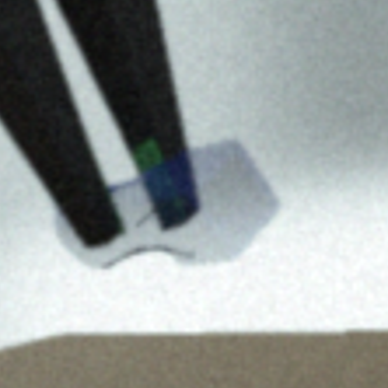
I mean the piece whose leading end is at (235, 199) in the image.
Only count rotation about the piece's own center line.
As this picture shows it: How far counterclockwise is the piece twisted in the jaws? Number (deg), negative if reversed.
28
